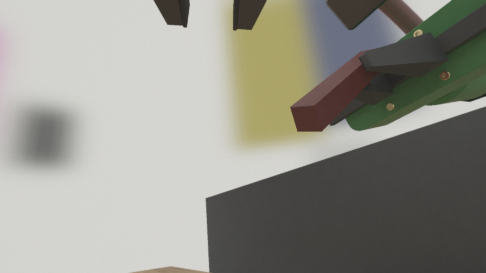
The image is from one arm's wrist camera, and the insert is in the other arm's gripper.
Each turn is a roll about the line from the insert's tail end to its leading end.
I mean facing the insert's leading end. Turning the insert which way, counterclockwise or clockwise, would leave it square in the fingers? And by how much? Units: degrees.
29° counterclockwise
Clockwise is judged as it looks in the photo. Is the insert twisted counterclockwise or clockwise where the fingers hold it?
clockwise
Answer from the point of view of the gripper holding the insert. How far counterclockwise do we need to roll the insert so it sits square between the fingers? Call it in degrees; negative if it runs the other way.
-29
